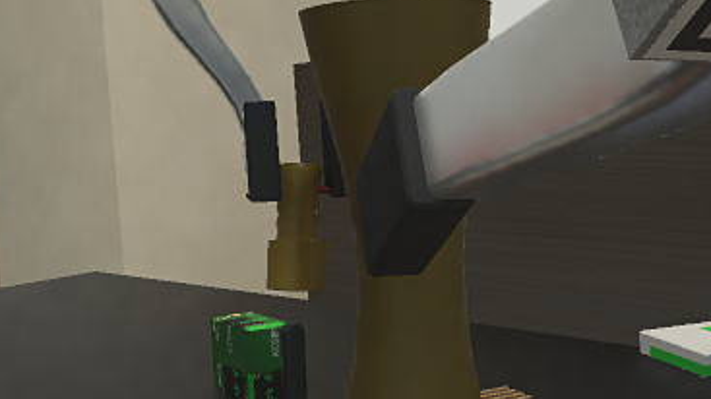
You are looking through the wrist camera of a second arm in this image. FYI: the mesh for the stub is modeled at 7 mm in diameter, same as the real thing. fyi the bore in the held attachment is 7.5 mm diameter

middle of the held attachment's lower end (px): (296, 289)
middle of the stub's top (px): (291, 323)
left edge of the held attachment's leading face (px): (266, 288)
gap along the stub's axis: 9.5 mm
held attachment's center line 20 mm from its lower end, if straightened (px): (292, 218)
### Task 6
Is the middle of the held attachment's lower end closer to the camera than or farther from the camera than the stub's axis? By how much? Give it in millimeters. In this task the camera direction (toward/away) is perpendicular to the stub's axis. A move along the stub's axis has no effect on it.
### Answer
Unclear from this view: somewhere between 6.0 mm closer and 6.0 mm farther. I'd look again from closer, or from another side.
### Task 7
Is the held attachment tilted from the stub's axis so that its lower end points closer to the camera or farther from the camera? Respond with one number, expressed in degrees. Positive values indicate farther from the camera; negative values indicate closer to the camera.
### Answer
-6
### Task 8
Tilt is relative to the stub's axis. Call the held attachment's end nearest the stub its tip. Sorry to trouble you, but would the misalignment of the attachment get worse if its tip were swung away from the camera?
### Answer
No
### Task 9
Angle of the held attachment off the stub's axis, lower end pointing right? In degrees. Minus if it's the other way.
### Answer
-5
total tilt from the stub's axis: 8°
